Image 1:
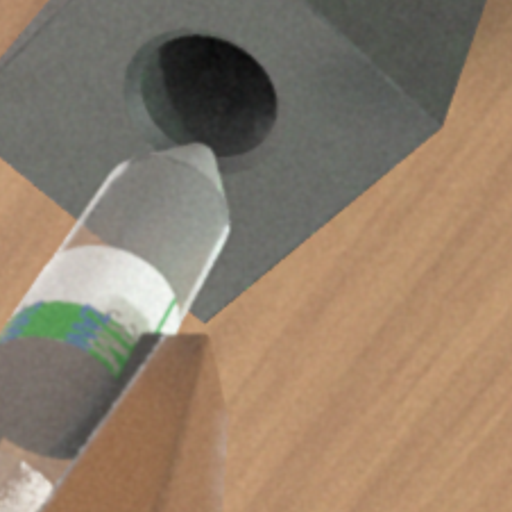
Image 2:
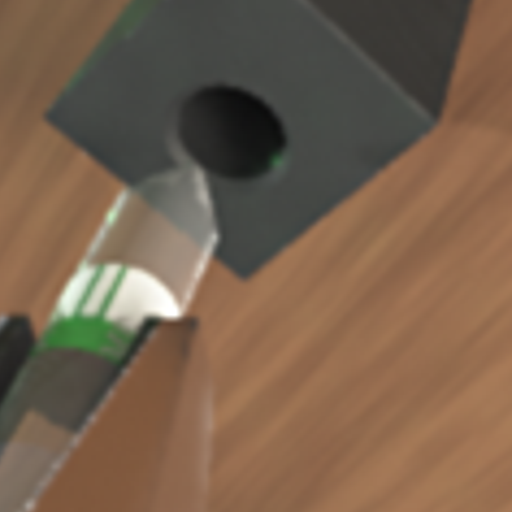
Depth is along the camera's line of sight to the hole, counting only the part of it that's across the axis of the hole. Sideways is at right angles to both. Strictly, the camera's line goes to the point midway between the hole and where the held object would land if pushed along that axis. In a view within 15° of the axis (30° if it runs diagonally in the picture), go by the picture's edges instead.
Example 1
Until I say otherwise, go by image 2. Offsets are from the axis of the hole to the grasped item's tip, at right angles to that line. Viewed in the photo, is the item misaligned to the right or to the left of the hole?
Left
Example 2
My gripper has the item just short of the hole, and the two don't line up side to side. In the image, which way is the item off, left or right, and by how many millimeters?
Left, 2.0 mm
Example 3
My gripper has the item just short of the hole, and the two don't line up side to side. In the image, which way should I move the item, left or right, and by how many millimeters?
Right, 2.0 mm
